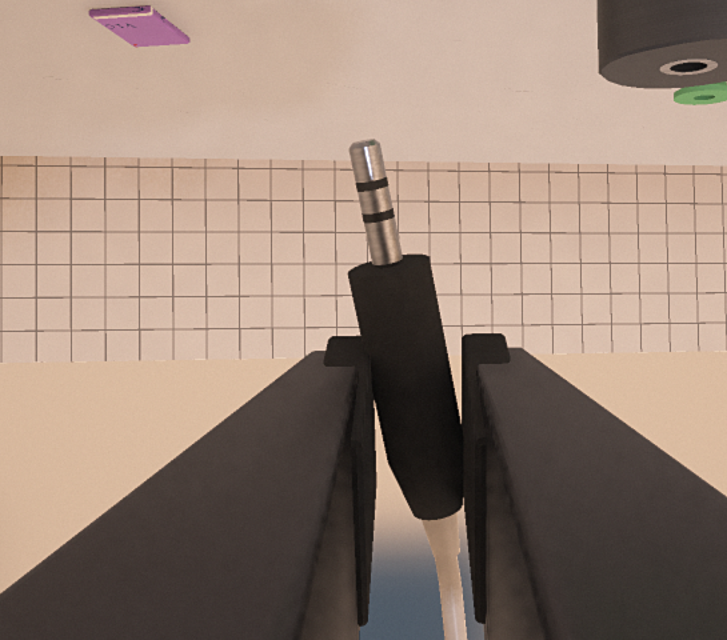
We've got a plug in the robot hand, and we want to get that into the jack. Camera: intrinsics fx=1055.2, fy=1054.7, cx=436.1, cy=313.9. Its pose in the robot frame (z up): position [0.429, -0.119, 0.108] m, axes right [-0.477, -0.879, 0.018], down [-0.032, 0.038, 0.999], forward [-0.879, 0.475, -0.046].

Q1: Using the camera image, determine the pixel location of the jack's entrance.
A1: (688, 66)

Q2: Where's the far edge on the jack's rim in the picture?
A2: (686, 71)

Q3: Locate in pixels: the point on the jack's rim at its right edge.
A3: (707, 66)

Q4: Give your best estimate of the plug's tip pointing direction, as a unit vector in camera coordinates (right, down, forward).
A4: [-0.18, -0.95, -0.26]

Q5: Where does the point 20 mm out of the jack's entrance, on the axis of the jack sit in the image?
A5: (694, 251)

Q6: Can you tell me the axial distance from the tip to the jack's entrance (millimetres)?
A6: 7

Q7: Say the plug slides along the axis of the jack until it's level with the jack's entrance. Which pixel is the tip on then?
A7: (362, 74)

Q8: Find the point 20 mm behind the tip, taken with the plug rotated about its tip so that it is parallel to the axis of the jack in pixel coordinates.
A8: (366, 325)

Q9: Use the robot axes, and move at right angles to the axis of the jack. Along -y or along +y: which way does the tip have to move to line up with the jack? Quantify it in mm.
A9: 31 mm -y

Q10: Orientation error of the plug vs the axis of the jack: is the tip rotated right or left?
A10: left

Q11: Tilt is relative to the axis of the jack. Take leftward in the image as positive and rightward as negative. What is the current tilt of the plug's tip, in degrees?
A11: 8°

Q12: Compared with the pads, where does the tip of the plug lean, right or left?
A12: left

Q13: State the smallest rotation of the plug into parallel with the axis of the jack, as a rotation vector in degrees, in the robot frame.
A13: [0, 20, 0]

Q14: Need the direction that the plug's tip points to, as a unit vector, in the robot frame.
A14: [0.34, 0.00, -0.94]

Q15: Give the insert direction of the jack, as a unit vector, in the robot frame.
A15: [0.00, 0.00, -1.00]

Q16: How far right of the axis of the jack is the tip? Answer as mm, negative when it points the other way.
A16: -35

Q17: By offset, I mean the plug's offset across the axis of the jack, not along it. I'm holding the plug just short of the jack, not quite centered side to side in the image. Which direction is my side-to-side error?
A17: Leftward.

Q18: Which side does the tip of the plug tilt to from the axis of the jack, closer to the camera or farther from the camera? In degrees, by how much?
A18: 19° closer
